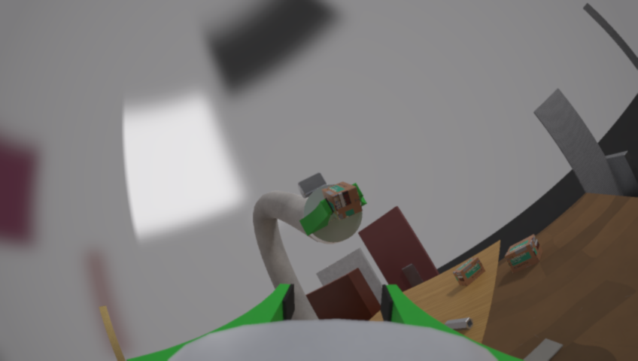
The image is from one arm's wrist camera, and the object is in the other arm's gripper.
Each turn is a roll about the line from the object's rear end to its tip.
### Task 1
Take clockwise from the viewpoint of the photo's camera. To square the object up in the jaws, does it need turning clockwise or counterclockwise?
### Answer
Counterclockwise
